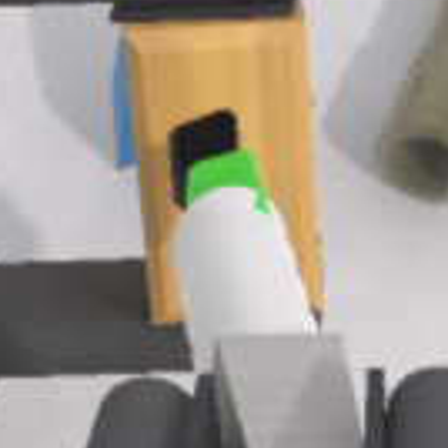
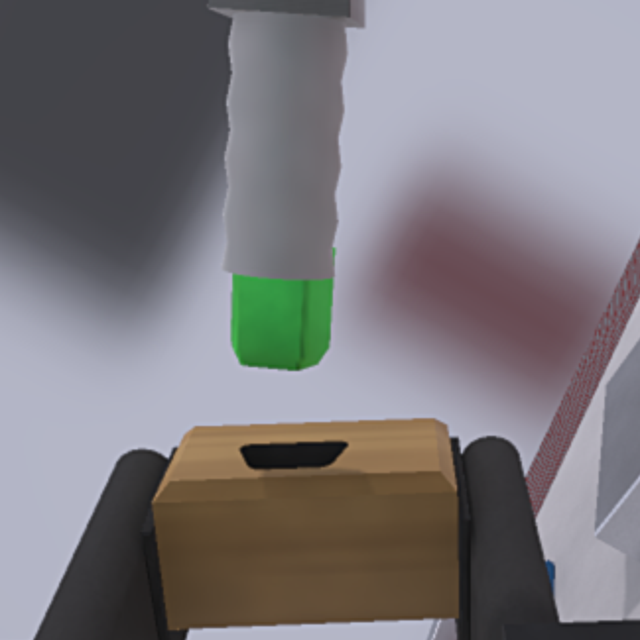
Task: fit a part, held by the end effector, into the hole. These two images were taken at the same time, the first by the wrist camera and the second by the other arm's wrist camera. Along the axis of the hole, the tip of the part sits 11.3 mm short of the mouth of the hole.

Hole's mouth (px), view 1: [205, 167]
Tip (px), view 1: [215, 193]
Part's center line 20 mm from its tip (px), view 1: [241, 294]
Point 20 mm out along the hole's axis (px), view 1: [203, 242]
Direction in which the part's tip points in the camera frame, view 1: [-0.22, -0.46, 0.86]
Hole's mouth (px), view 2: [292, 455]
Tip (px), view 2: [274, 364]
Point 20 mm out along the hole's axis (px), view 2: [280, 294]
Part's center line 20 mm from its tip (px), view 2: [281, 191]
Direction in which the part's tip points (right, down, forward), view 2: [-0.08, 0.97, 0.22]
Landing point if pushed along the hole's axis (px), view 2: [281, 451]
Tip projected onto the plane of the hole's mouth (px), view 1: [216, 154]
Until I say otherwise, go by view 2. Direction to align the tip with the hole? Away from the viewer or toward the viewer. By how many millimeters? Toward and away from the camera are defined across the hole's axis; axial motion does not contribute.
1.4 mm toward
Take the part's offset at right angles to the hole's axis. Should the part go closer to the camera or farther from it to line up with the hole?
Closer
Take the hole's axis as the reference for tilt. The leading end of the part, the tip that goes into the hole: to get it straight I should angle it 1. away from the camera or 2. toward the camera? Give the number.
1
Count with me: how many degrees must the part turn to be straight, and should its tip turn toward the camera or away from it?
6 degrees, away from the camera.
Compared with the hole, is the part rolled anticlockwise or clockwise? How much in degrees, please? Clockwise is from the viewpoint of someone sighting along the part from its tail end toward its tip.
8° clockwise
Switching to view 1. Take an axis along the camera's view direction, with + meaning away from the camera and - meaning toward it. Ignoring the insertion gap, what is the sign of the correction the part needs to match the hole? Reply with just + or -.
+
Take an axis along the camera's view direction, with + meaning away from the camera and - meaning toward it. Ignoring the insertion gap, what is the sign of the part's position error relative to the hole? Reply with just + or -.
-
